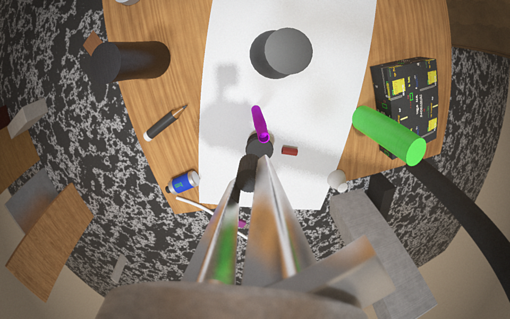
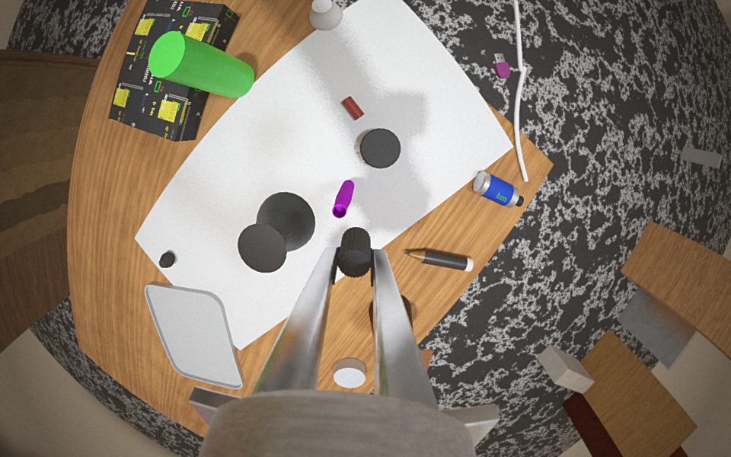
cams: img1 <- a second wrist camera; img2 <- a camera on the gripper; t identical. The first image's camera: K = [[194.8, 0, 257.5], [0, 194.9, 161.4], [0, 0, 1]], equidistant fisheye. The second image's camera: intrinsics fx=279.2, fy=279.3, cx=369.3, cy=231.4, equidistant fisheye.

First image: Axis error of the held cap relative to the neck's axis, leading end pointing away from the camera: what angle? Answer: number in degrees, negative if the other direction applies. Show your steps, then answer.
Leading end at (250, 164)
20 mm back along its center line: (249, 175)
If it were straight, that would be at (251, 178)
The difference has a component of 2.7 px toward the camera
At about 1.23 px/mm, that's 2.7 / 1.23 = 2.2 mm
Its tail end leans asin(2.2 / 20) = 6° that way, so its leading end points away from the camera
Answer: 6
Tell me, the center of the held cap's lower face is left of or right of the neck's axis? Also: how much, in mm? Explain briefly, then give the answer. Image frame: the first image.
Leading end at (250, 164), neck at (263, 137)
Gap along the axis ≈ 43.0 mm
Pushed straight on, it lands at (248, 142)
Its miss has a component of 15.9 px left
Scale that way ≈ 1.03 px/mm
Offset = 15.9 / 1.03 = 15.4 mm
Answer: Left, 15.4 mm
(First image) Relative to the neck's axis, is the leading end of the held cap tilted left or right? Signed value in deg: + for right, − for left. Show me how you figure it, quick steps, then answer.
Leading end at (250, 164)
20 mm back along its center line: (249, 175)
If it were straight, that would be at (251, 178)
The difference has a component of 1.7 px left
At about 1.46 px/mm, that's 1.7 / 1.46 = 1.2 mm
Its tail end leans asin(1.2 / 20) = 3° that way, so its leading end points right
Answer: 3
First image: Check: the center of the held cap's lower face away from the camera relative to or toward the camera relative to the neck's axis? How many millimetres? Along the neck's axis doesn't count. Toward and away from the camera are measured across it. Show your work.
The first image: leading end at (250, 164), neck at (263, 137)
The second image: leading end at (356, 239), neck at (339, 211)
Let g be the gap along the axis, d the offset away from the first image's camera, and s the offset to the right in the first image
s ≈ -15.4 mm
In the first image it looks 16.9 mm out along the axis: 0.38 g + 0.92 d + 0.1 s = 16.9
In the second image it looks 12.9 mm out along the axis: 0.27 g - 0.94 d - 0.22 s = 12.9
Solving: g = 43.1 mm, d = 2.3 mm
Answer: Away, 2.3 mm
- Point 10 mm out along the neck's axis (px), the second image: (337, 214)
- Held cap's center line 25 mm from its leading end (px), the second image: (354, 261)
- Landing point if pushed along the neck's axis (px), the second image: (357, 219)
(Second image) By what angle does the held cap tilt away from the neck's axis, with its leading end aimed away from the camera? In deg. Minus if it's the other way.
-7
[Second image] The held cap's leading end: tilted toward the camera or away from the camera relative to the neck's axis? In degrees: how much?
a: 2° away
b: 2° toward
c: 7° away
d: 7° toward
d
